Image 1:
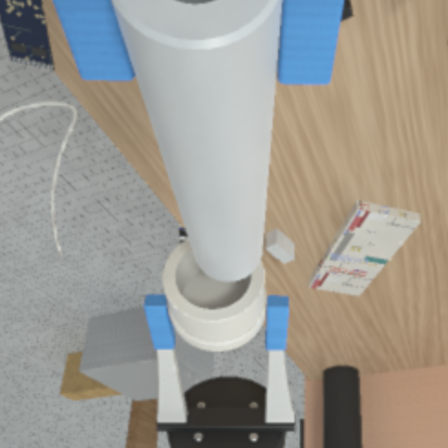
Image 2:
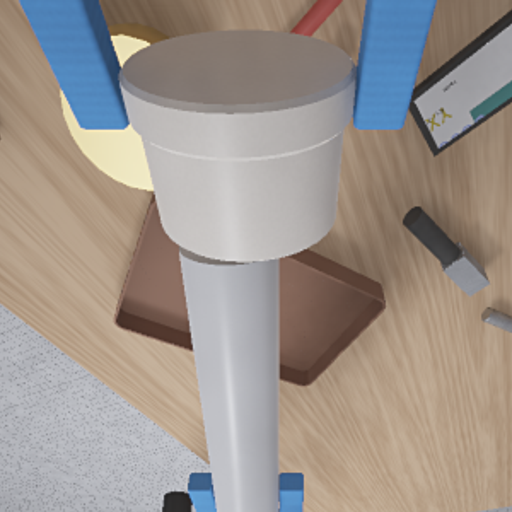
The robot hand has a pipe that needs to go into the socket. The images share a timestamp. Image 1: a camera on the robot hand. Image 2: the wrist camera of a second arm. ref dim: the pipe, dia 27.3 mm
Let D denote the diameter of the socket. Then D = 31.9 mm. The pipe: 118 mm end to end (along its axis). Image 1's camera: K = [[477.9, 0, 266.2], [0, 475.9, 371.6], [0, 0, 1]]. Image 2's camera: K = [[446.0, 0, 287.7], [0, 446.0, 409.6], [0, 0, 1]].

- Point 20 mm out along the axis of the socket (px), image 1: (209, 247)
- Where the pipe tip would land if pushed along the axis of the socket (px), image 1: (229, 265)
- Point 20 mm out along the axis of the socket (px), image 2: (254, 279)
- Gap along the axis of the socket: 12.6 mm
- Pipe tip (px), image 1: (228, 248)
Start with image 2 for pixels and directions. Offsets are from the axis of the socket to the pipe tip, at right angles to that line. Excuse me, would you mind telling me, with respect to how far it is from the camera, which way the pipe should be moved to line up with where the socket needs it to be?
Nearer the camera
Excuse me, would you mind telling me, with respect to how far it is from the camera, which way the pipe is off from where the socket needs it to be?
Too far from the camera
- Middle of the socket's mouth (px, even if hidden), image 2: (249, 211)
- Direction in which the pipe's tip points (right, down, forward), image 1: [-0.04, 0.11, 0.99]
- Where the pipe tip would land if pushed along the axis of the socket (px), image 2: (224, 201)
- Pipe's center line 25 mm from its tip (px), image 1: (224, 222)
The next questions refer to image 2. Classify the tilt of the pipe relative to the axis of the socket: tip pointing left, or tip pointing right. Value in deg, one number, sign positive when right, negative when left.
2
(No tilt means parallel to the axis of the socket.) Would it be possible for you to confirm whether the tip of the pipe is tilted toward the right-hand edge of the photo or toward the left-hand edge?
It is tilted toward the right-hand edge.
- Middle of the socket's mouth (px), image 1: (213, 275)
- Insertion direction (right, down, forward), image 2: [0.00, -0.61, -0.80]
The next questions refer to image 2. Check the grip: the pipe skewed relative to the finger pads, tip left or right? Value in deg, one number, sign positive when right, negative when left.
1
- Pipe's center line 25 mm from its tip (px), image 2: (235, 326)
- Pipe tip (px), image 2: (229, 246)
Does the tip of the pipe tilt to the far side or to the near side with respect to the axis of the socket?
Far side
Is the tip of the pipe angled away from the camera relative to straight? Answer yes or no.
yes
